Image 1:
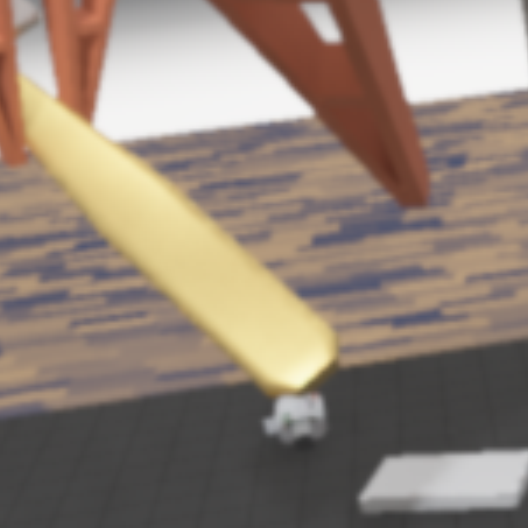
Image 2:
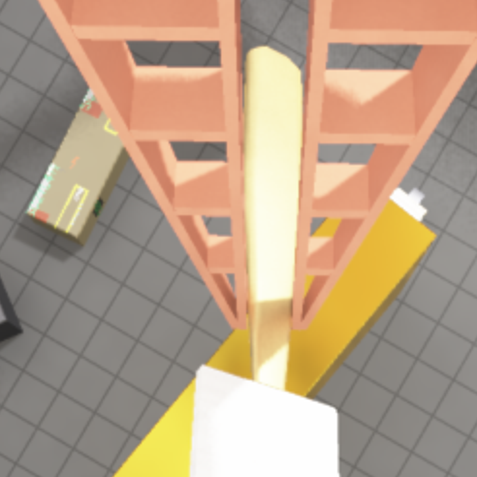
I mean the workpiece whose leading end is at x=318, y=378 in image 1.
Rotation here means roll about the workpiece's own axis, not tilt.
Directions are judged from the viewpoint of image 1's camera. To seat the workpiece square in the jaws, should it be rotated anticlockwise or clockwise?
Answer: clockwise
